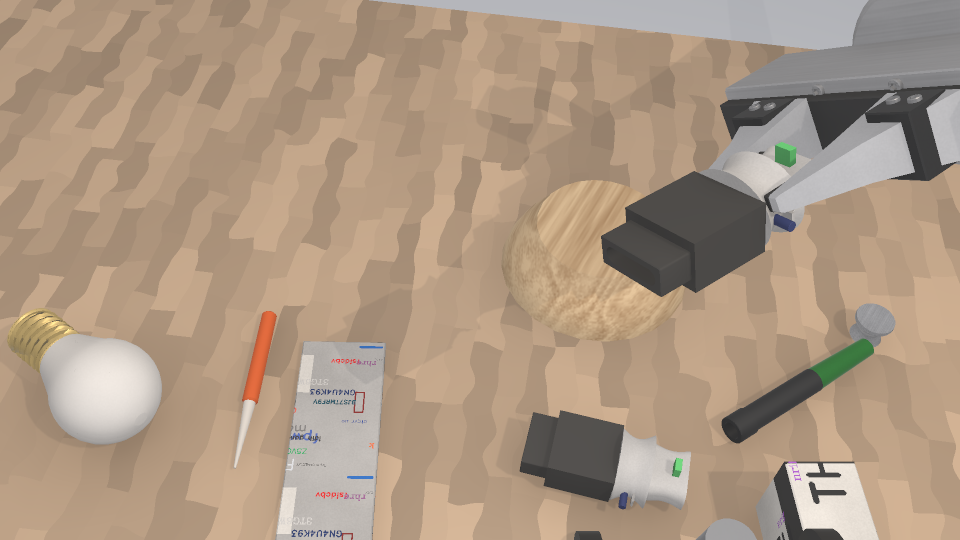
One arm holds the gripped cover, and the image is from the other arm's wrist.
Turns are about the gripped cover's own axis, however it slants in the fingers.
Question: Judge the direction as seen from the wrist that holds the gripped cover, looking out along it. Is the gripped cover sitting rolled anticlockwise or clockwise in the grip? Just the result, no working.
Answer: Anticlockwise

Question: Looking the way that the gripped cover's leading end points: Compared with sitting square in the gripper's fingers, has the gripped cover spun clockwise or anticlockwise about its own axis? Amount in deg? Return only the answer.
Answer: Anticlockwise, 20°
